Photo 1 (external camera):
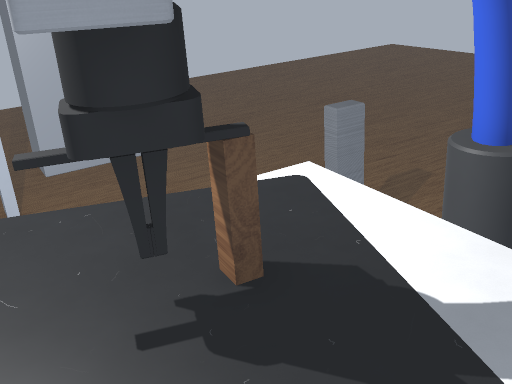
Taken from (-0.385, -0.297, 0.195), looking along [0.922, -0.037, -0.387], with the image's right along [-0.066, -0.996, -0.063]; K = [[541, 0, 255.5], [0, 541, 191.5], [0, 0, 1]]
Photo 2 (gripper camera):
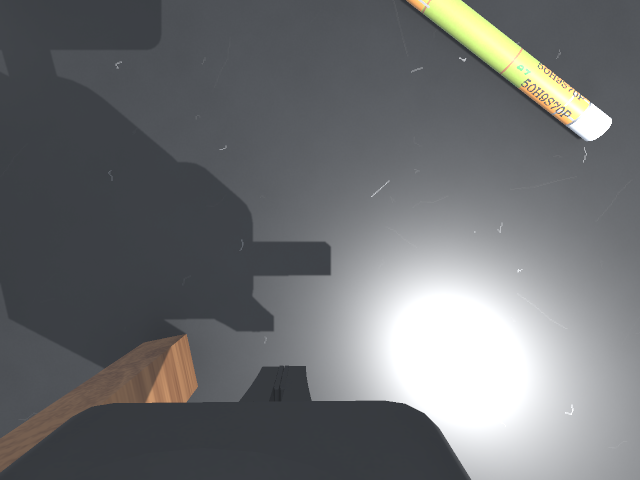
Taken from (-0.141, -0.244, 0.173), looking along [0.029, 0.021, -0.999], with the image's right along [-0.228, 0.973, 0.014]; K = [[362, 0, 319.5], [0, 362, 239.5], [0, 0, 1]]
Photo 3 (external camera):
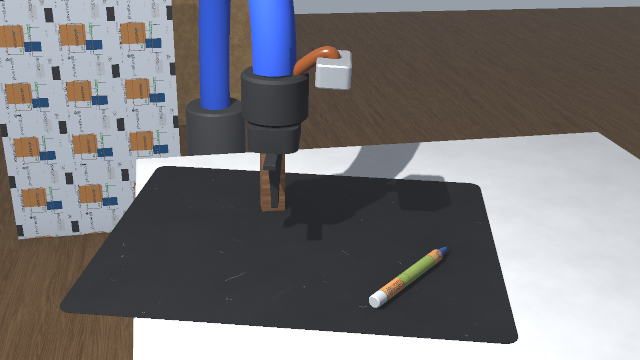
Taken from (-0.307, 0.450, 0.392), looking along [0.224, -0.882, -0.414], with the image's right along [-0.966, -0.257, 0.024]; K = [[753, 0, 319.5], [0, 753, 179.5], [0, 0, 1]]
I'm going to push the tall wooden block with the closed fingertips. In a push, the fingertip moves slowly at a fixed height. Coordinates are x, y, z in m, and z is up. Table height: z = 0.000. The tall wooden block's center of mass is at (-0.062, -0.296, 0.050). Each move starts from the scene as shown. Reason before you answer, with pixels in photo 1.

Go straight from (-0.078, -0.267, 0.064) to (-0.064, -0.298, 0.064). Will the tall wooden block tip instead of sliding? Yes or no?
Center of mass: (235, 206)
Path: (187, 200) to (237, 187)
The push is 0.064 m up, and the edge of the base is 0.011 m past the center of mass.
Tipping takes table friction over about 0.2, and most tables have more.
Answer: Yes

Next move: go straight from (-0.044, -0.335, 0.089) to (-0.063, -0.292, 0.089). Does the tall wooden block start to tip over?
Center of mass: (235, 206)
Path: (289, 136) to (224, 151)
The push is 0.089 m up, and the edge of the base is 0.010 m past the center of mass.
Tipping takes table friction over about 0.1, and most tables have more.
Answer: Yes.
